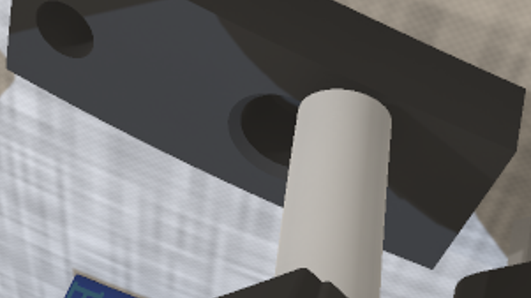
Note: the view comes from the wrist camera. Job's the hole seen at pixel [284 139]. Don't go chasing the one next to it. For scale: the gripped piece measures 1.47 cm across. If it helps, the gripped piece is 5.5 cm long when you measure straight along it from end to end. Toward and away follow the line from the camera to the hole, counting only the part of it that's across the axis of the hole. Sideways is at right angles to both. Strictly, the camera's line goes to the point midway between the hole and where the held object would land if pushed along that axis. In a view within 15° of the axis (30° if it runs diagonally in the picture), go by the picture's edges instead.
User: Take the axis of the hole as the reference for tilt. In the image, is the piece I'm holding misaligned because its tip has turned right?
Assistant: No
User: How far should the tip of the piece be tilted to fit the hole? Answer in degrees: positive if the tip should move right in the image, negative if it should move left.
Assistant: +11°
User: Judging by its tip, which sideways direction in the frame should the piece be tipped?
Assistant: Right
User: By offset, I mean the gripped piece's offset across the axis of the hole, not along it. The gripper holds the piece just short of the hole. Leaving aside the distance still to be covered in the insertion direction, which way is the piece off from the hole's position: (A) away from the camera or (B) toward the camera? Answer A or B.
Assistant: B
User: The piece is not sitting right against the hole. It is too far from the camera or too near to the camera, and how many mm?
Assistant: Too near to the camera, by 12.5 mm.
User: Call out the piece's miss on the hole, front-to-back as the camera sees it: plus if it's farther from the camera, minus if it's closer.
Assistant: -12.5 mm
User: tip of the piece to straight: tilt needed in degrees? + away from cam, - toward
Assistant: +8°
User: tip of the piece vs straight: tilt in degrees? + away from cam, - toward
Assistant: -8°
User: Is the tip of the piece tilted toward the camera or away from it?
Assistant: toward
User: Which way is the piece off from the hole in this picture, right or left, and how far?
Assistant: Right, 7.8 mm
